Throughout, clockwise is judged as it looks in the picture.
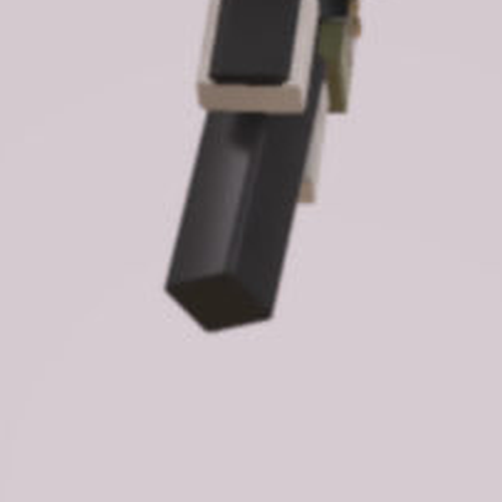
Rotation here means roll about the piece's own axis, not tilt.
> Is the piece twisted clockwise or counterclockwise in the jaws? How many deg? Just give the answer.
28° counterclockwise
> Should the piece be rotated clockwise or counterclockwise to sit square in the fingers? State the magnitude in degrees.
28° clockwise
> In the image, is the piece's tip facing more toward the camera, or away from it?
toward
